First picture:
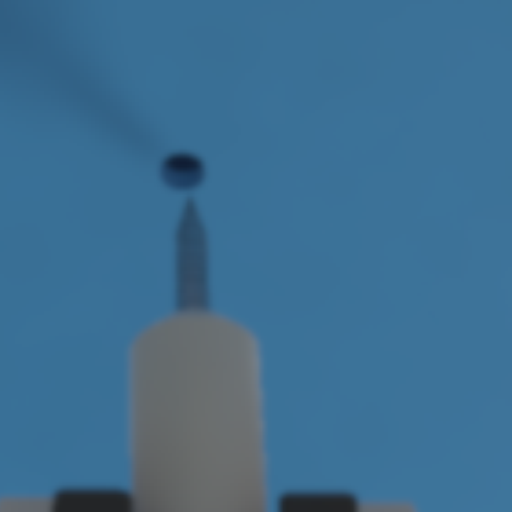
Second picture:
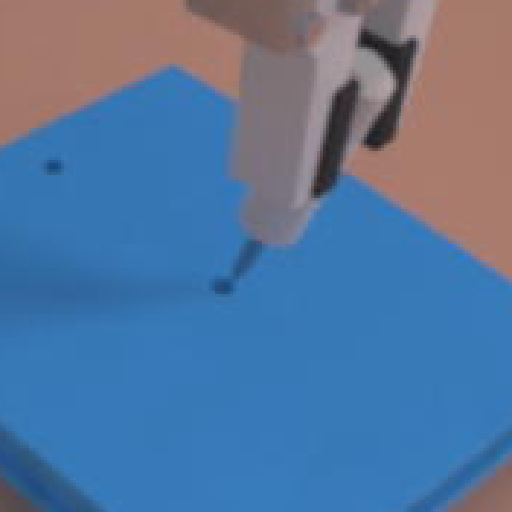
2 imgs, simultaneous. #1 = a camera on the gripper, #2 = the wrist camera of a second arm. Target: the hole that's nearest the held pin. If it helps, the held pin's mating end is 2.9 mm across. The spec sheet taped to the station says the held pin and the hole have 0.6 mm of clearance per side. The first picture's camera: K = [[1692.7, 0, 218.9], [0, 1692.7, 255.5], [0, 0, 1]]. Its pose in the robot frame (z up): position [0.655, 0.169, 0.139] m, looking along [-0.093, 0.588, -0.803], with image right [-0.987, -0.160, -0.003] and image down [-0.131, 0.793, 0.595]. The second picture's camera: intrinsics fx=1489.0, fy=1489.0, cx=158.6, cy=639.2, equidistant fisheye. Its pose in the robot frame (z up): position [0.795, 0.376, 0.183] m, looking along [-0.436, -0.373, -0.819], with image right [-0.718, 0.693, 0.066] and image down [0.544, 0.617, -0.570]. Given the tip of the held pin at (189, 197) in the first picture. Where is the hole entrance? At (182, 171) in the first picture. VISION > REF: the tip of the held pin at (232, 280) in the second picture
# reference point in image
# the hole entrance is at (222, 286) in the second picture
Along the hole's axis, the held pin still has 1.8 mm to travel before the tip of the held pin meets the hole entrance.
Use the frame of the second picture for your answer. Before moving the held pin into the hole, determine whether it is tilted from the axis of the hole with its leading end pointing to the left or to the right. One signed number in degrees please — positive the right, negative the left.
-16

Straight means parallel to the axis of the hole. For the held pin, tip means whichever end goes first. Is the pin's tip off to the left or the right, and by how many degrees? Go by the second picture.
The left, 16°

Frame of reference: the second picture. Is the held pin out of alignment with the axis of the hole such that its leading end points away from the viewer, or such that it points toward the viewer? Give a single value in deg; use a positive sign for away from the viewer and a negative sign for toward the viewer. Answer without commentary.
+7

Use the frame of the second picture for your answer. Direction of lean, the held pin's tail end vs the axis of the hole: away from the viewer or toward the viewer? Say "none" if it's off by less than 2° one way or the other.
Toward

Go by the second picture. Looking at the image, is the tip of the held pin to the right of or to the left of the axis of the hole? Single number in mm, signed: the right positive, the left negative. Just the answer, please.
+1.7

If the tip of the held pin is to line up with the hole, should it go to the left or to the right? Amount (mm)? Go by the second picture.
Left, 1.7 mm
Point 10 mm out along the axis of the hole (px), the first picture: (180, 237)
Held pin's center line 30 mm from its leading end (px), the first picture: (198, 497)
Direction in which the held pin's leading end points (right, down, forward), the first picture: [-0.03, -0.81, 0.59]
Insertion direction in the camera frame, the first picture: [0.00, -0.60, 0.80]
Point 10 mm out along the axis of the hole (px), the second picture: (228, 241)
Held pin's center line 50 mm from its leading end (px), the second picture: (356, 80)
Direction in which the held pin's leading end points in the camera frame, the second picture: [-0.32, 0.41, 0.85]
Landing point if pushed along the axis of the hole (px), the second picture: (231, 288)
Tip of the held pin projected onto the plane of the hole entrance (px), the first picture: (190, 186)

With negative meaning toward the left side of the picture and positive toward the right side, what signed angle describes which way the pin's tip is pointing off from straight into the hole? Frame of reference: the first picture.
-3°
